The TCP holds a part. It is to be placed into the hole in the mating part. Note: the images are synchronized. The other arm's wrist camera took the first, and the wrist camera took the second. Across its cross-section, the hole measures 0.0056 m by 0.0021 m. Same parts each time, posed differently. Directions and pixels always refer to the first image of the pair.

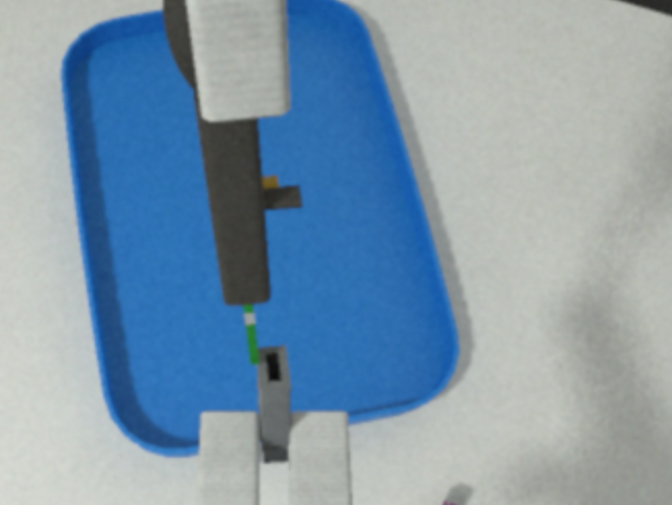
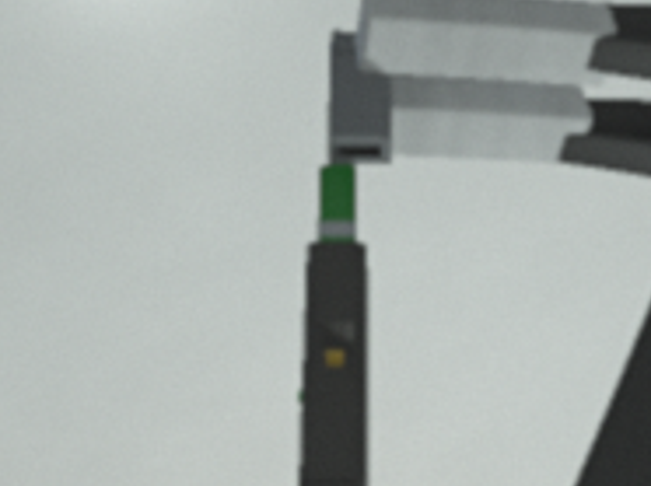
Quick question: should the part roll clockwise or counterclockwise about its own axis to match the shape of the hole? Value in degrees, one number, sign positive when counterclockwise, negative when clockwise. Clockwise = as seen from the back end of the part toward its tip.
0.0

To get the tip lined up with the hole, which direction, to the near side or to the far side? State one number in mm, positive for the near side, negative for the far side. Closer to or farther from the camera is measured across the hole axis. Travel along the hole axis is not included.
2.5

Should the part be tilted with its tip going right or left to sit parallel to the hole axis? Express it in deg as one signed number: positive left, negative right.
2.2

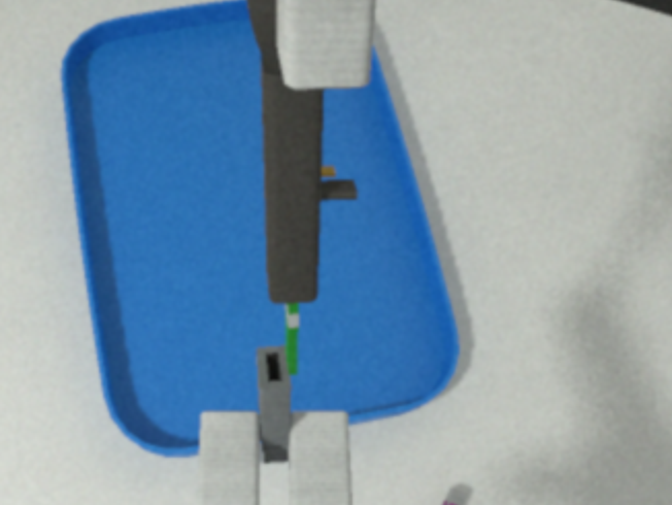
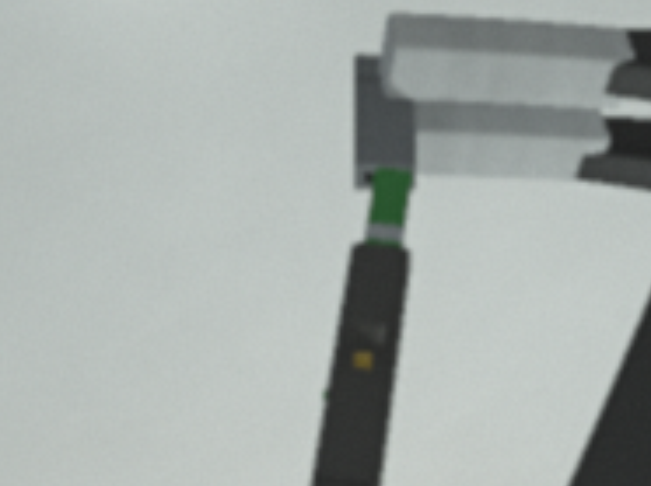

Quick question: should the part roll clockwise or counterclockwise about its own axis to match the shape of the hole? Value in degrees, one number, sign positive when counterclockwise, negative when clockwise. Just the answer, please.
0.4

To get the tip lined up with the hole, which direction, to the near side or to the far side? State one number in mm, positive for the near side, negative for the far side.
-0.8

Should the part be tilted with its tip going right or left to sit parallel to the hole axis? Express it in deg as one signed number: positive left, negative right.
0.4
